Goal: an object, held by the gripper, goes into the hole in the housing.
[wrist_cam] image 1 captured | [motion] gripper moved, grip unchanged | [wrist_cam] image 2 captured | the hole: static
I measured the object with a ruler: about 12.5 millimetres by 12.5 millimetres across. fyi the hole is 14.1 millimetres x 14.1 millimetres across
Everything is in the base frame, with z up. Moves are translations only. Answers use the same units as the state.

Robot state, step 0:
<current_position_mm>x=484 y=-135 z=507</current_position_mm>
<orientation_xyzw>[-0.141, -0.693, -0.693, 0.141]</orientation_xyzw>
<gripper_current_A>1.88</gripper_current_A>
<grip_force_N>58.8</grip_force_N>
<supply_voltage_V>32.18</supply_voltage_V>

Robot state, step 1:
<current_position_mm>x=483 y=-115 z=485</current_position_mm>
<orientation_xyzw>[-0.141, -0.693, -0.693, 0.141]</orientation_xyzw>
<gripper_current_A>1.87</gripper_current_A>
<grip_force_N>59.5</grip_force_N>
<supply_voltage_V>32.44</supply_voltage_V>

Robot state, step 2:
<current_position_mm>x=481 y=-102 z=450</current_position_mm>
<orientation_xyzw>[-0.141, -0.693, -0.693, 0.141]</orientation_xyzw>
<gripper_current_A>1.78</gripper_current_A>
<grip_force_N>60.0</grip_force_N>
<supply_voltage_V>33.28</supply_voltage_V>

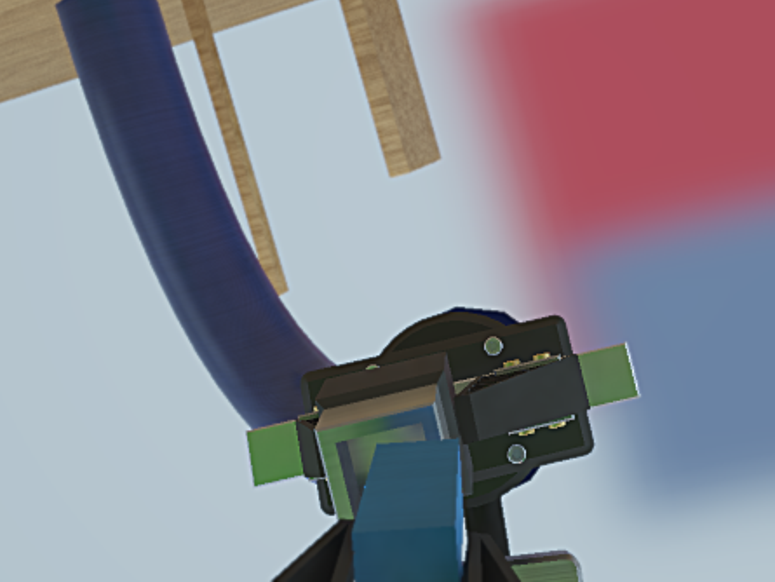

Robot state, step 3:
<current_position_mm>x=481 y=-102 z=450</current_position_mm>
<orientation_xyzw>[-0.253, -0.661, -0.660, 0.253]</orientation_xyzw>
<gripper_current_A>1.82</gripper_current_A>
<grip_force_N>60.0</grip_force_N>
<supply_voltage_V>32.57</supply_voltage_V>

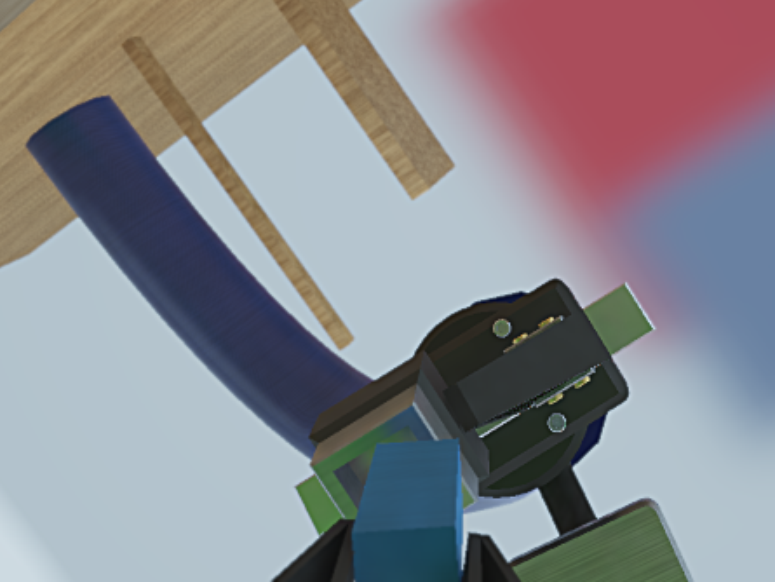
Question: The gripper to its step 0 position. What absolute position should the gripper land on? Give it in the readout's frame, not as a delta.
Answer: x=484 y=-135 z=507
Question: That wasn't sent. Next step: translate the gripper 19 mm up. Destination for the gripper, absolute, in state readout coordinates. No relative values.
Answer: x=481 y=-102 z=469
